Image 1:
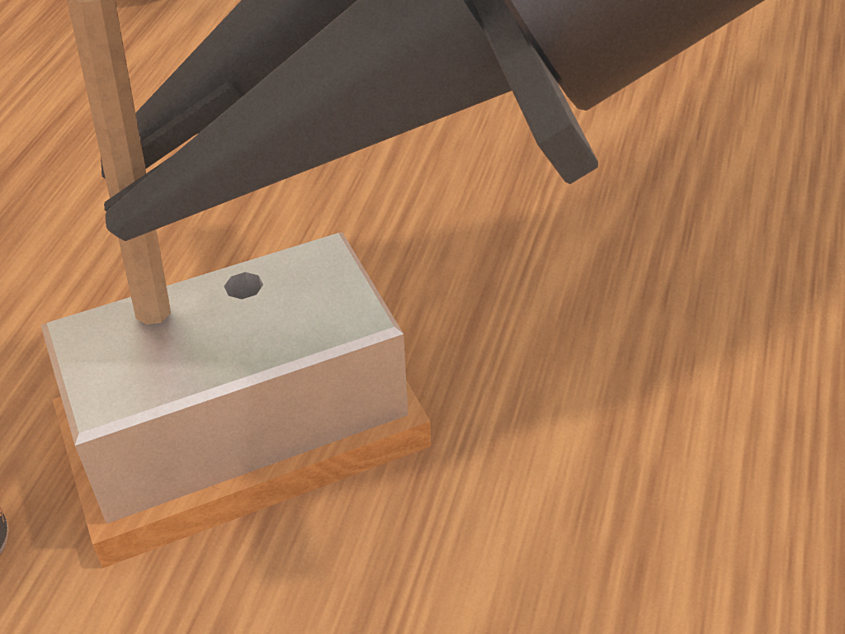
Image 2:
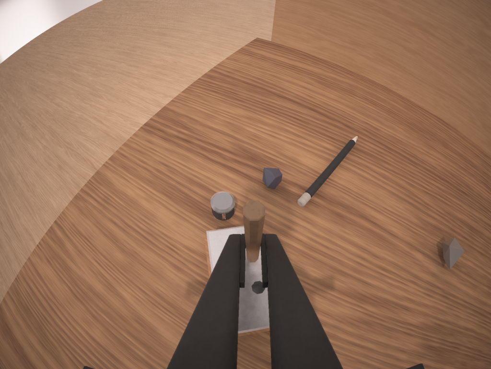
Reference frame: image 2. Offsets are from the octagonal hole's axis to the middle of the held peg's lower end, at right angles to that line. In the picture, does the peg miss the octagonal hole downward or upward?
It misses upward in the picture.
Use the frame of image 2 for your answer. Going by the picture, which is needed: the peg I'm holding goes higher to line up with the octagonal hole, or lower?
lower
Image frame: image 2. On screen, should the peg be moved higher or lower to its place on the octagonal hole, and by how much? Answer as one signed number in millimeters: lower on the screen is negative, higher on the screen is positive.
-21.6 mm
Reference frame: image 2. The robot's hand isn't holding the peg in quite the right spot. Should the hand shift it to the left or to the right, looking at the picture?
It should shift it to the right.
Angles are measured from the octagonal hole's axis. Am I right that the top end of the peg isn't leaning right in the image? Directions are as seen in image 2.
Yes
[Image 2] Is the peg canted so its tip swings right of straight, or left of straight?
Right
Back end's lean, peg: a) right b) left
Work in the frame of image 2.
b
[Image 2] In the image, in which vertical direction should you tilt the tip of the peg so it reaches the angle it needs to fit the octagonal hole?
Down
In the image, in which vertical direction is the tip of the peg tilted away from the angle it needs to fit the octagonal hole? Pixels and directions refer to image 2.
Up
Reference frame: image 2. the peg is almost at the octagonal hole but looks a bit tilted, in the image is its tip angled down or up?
its tip is angled up.
